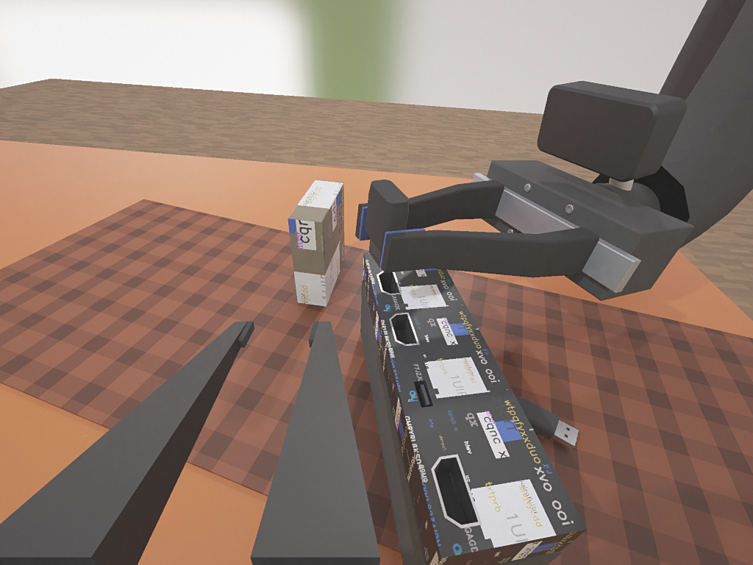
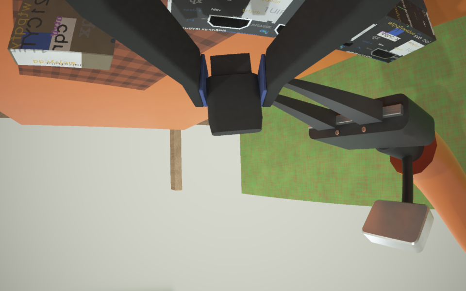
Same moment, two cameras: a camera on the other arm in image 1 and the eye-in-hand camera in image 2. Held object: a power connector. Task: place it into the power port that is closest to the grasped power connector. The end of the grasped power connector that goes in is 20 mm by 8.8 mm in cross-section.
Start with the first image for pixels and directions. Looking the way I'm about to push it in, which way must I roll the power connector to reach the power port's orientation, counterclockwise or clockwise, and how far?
Clockwise, 14°.

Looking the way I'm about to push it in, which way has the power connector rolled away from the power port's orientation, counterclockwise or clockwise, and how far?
Counterclockwise, 14°.

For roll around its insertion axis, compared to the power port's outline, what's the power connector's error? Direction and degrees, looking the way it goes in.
Counterclockwise 14°

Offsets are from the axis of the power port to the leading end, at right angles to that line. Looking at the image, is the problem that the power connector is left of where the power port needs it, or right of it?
It's left of it.

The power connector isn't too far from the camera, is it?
No, it isn't.

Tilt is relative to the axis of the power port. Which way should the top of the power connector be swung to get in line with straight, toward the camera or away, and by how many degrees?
Away from the camera, 2°

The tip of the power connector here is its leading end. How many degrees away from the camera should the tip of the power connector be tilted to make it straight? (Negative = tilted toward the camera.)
-2°

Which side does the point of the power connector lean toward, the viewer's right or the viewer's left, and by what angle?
The viewer's left, 2°

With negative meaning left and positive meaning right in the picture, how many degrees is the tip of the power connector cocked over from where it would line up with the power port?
-2°

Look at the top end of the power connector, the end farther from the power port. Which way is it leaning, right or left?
Right
